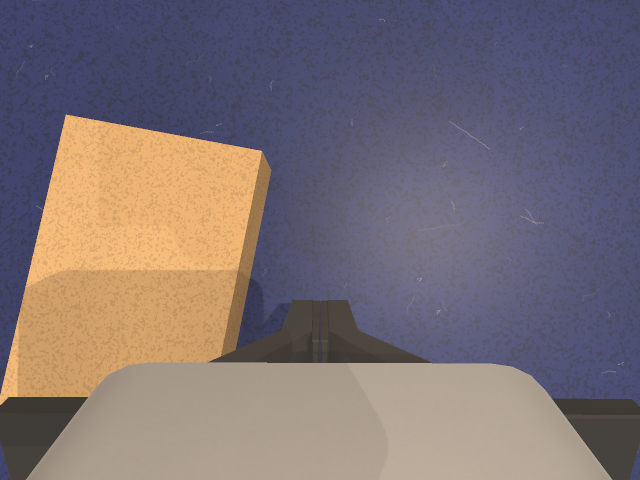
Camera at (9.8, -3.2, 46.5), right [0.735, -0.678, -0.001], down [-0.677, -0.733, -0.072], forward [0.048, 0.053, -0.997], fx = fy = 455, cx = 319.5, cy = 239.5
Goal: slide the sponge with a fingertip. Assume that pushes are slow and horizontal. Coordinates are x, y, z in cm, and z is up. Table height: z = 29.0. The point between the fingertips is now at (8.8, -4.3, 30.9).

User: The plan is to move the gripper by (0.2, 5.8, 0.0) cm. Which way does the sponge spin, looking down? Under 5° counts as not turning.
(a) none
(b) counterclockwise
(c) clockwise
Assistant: b

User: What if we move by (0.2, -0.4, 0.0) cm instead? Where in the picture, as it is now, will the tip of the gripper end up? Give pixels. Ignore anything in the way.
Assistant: (331, 319)

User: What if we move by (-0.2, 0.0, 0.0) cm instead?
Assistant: (316, 319)

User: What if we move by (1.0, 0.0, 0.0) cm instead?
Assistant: (342, 295)

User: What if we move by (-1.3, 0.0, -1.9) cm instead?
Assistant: (293, 335)

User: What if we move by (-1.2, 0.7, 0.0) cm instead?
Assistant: (280, 324)
